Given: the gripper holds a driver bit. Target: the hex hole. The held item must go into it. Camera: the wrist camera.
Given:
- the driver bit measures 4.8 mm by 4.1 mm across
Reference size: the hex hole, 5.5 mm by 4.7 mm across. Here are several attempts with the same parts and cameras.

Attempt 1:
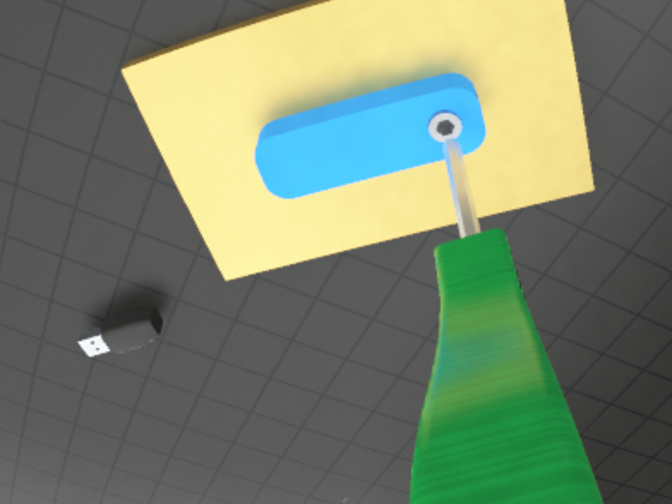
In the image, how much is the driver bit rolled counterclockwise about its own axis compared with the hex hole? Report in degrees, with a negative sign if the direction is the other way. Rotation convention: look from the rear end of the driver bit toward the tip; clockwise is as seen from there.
-2
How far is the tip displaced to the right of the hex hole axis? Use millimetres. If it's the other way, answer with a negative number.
0.6
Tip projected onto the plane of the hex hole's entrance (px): [448, 131]

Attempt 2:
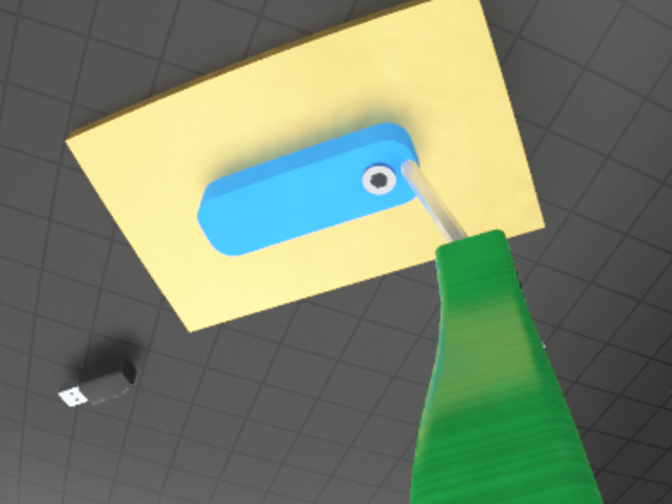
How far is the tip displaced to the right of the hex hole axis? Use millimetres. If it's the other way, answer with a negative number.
8.1
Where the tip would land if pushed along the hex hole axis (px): [407, 162]

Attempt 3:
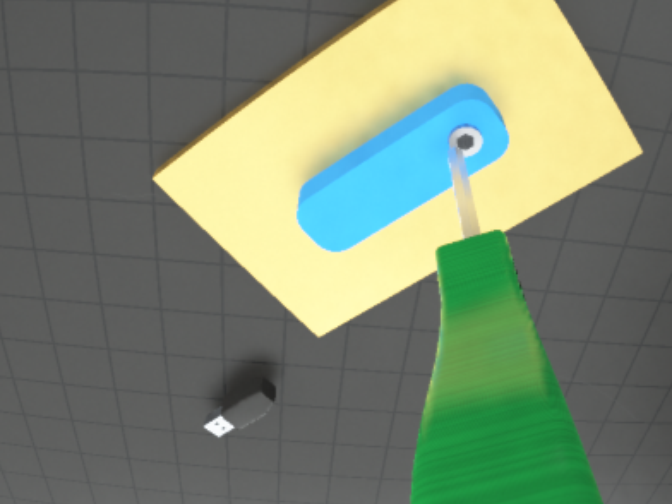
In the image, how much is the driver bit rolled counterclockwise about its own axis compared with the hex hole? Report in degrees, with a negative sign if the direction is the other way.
0
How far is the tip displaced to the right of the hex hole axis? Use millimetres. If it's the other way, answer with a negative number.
-3.6
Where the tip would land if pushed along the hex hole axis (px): [453, 148]

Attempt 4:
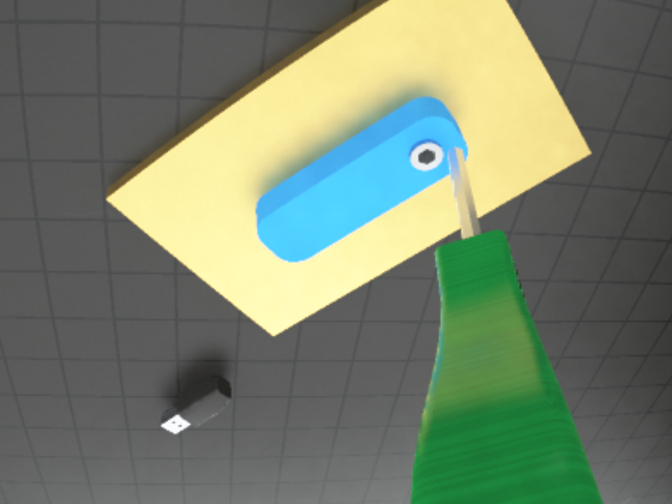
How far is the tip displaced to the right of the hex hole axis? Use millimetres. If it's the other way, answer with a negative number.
7.5
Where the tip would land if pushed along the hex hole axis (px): [451, 144]

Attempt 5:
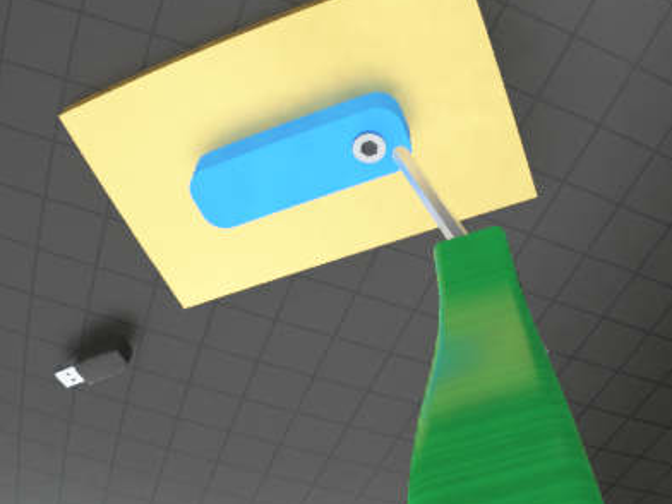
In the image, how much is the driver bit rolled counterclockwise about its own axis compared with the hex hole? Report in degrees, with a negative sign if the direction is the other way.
-1
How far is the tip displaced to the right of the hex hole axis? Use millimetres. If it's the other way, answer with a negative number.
8.2
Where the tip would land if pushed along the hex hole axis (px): [398, 138]

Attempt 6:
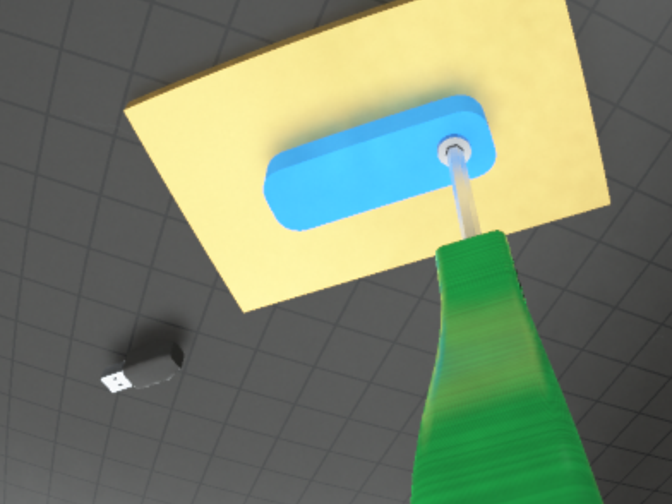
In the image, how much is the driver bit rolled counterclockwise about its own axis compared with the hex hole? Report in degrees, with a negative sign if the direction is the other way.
0
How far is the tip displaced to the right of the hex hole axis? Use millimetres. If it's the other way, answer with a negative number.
0.0
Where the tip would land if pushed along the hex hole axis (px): [454, 152]

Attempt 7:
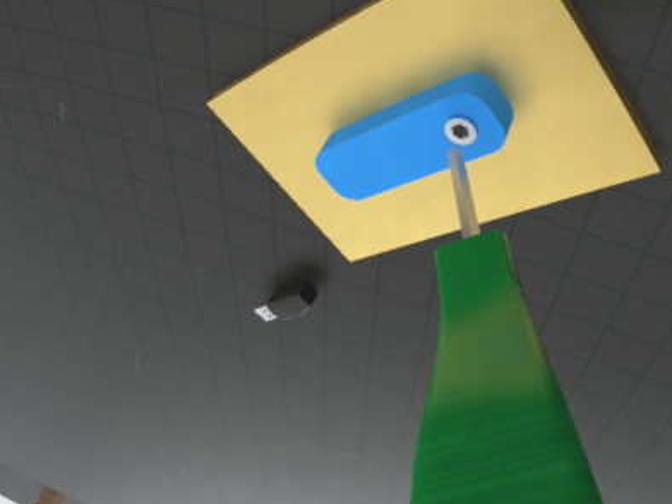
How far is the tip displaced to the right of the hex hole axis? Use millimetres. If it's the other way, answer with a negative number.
1.1
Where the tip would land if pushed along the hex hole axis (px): [462, 136]
